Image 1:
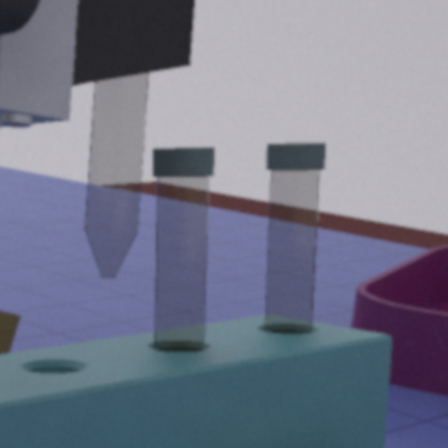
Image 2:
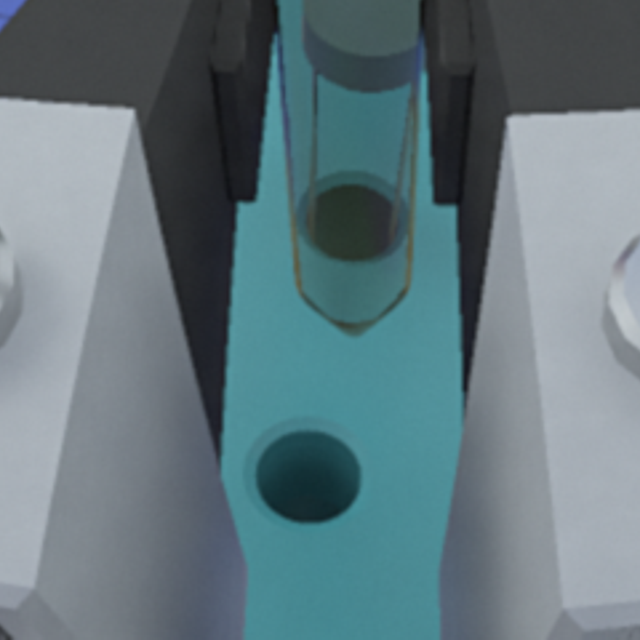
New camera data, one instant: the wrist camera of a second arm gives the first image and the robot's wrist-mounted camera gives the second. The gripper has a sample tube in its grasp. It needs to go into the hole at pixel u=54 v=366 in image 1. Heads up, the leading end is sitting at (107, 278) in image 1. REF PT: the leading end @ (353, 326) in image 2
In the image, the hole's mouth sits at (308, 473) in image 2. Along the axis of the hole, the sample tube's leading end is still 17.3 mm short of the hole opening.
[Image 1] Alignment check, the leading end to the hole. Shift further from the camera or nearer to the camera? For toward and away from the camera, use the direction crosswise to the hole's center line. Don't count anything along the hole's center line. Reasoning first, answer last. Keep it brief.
Image 1: leading end at (107, 278), hole at (54, 366)
Image 2: leading end at (353, 326), hole at (308, 473)
Let g be the gap along the axis, d the offset away from image 1's camera, and s the offset to the right in image 1
s ≈ 11.0 mm
In image 1 it looks 17.9 mm out along the axis: 0.98 g + 0.21 d - 0.01 s = 17.9
In image 2 it looks 4.0 mm across the axis (right is positive): -0.71 d + 0.71 s = 4.0
Solving: g = 17.2 mm, d = 5.4 mm
Answer: nearer
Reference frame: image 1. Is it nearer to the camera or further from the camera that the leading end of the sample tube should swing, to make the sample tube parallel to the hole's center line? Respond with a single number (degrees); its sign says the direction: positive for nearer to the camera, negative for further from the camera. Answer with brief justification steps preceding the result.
If it were straight, the sample tube would be seen about 82° from end-on
It's seen about 90° from end-on
Its back end leans 90 - 82 = 8° further from the camera, so its leading end points nearer to the camera
Answer: -8
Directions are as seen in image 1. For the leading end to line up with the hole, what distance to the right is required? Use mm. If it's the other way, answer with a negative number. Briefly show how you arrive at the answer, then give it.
Leading end at (107, 278), hole at (54, 366)
Gap along the axis ≈ 17.3 mm
Pushed straight in, it lands at (107, 360)
Its miss has a component of 53.2 px to the right
Scale that way ≈ 4.84 px/mm
Offset = 53.2 / 4.84 = 11.0 mm
Answer: -11.0
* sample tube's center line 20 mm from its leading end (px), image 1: (114, 180)
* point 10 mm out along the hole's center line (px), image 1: (53, 318)
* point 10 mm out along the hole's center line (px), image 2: (309, 449)
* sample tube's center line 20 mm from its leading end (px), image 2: (352, 211)
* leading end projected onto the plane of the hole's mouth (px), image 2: (347, 382)
